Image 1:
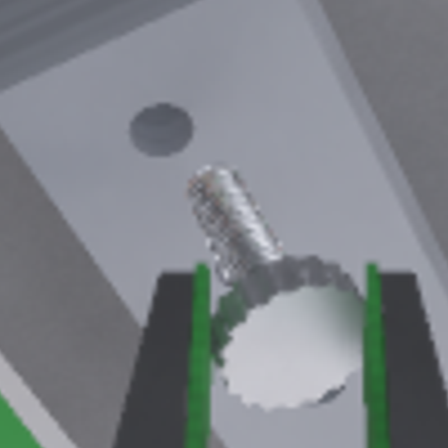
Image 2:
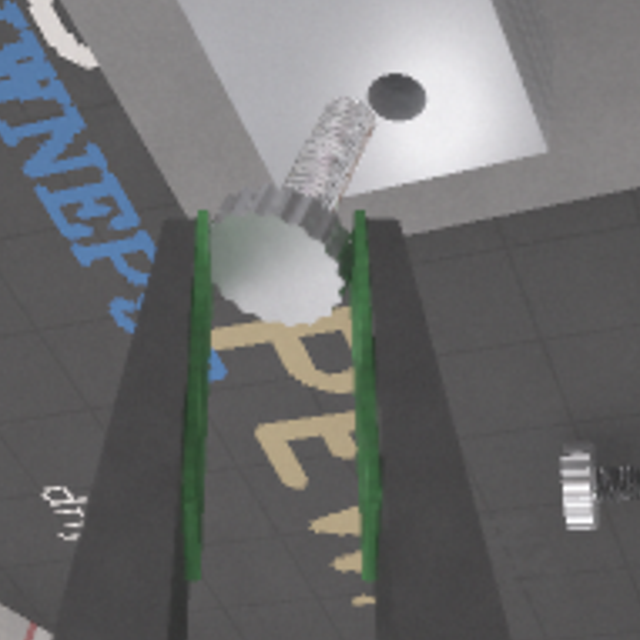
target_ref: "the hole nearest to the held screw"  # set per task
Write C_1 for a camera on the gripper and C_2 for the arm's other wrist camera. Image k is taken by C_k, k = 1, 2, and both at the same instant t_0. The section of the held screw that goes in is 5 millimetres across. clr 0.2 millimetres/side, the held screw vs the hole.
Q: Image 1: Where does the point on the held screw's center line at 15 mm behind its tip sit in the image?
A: (274, 303)
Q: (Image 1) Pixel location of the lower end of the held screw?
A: (213, 187)
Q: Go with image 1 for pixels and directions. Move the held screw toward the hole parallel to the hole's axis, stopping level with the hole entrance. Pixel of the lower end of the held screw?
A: (205, 144)
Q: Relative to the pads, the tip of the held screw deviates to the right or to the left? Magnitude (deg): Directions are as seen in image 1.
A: 20° left
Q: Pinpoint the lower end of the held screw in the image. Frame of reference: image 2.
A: (350, 118)
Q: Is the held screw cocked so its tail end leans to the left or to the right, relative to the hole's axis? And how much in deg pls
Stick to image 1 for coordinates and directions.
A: 11° right
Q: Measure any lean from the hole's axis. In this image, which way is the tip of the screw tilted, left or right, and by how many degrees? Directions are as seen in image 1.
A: Left, 11 degrees
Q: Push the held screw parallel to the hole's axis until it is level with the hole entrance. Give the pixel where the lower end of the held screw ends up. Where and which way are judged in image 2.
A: (358, 78)
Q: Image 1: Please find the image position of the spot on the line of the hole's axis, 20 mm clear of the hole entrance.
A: (188, 290)
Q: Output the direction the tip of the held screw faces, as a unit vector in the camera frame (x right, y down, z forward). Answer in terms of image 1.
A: [-0.33, -0.66, 0.67]
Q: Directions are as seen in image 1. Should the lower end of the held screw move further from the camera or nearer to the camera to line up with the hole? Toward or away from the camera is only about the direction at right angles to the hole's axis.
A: nearer
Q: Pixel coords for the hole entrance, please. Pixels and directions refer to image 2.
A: (396, 97)
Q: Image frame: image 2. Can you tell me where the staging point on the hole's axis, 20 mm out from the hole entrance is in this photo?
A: (371, 246)
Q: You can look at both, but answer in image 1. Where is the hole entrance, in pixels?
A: (161, 130)
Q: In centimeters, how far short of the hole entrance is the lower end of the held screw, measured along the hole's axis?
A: 0.58 cm
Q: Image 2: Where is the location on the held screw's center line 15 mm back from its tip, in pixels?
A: (293, 227)
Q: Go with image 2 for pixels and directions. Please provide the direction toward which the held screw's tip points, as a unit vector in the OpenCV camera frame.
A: [0.33, -0.68, 0.65]
